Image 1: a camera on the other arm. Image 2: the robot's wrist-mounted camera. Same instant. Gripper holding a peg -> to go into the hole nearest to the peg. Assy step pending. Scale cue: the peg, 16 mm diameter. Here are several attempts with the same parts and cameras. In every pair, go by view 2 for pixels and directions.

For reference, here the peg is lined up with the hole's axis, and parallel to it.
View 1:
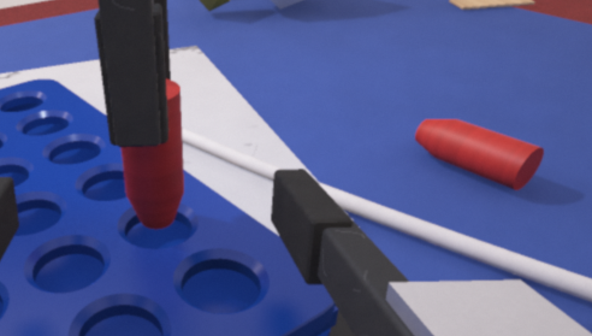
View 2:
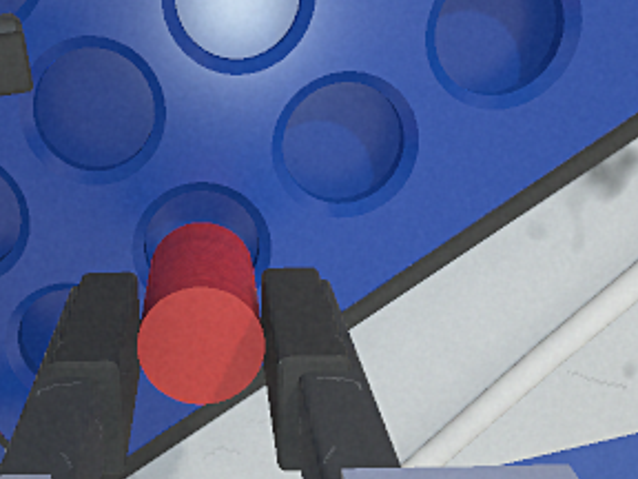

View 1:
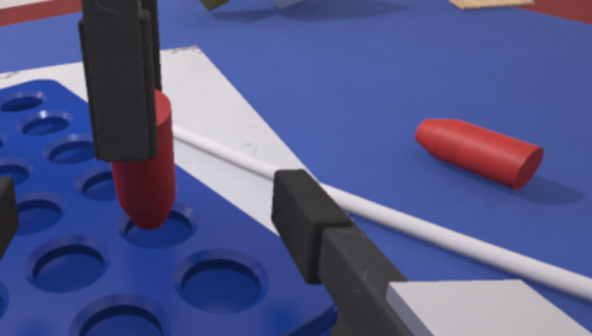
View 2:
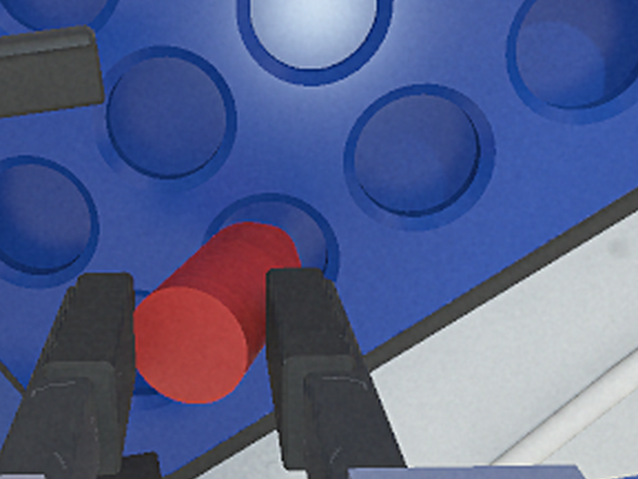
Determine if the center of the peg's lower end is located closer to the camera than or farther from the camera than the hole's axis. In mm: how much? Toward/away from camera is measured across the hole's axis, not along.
closer, 2.1 mm
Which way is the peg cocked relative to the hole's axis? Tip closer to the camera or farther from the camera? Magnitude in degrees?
closer, 1 deg
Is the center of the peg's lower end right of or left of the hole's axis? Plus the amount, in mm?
left, 0.3 mm
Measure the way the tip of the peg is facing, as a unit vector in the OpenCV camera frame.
[0.35, -0.37, 0.86]
